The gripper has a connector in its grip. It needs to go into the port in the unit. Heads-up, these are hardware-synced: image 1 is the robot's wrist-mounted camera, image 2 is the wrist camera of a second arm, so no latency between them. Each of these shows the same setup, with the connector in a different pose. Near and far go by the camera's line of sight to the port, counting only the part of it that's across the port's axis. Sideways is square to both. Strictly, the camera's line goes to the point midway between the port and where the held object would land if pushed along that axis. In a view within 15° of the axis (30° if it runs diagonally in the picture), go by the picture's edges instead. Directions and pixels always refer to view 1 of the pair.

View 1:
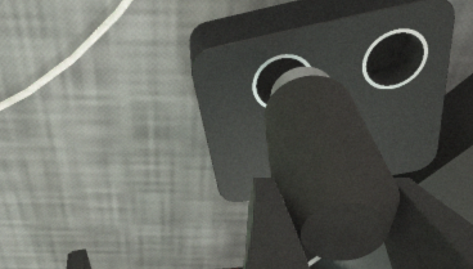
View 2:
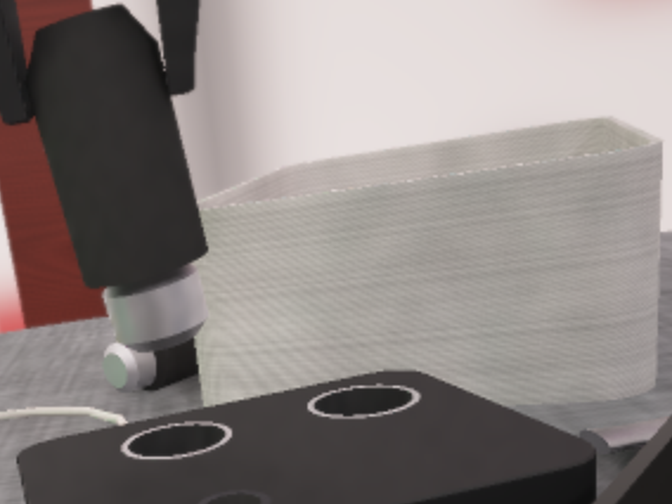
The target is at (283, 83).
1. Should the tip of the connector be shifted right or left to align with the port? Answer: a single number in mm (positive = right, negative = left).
-3.5
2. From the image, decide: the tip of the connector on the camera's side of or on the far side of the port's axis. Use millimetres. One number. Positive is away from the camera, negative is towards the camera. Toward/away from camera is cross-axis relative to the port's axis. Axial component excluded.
-4.2
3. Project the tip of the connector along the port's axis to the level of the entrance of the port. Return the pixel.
(286, 68)
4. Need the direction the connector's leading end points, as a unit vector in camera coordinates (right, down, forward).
[0.11, -0.57, 0.82]
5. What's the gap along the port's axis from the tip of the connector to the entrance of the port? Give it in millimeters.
17.9 mm

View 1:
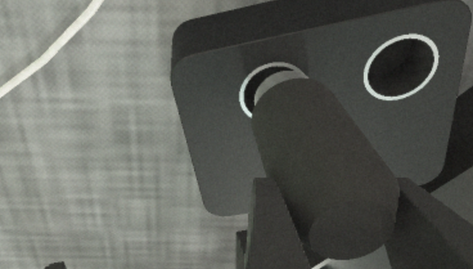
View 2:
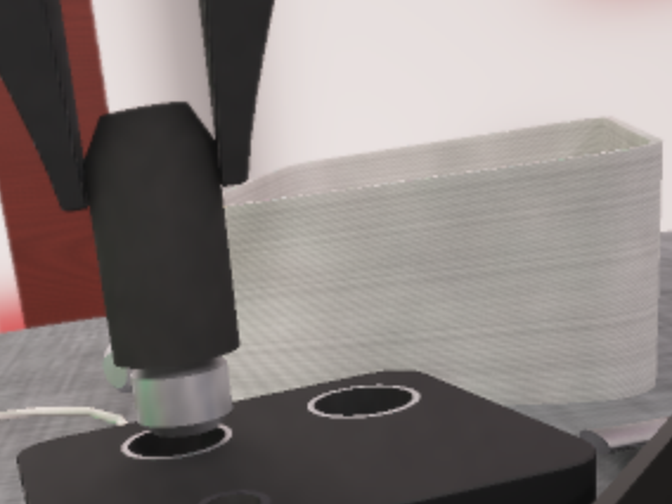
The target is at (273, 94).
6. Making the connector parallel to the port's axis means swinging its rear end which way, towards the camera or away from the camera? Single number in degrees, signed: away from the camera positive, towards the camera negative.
2
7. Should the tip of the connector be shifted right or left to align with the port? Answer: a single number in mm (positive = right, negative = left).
-2.3
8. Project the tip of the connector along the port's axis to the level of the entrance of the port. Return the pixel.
(281, 91)
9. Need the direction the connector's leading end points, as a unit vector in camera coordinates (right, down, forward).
[0.00, -0.54, 0.84]
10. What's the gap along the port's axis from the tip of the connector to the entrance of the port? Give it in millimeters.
1.9 mm

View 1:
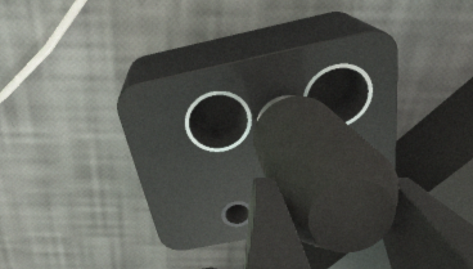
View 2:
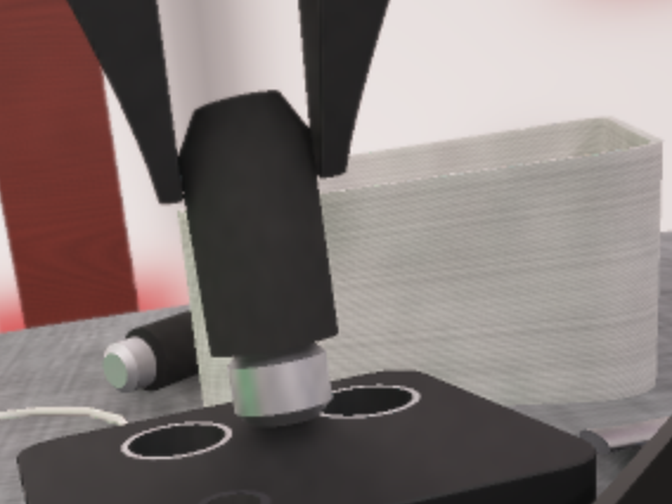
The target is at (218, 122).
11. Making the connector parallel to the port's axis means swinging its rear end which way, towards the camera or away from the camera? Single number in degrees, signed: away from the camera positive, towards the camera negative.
7
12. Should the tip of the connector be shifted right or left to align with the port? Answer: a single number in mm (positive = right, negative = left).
-18.9
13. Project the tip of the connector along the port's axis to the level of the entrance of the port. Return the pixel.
(283, 120)
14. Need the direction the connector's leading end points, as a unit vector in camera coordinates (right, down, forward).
[0.04, -0.35, 0.94]
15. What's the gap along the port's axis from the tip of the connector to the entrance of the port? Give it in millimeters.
0.9 mm
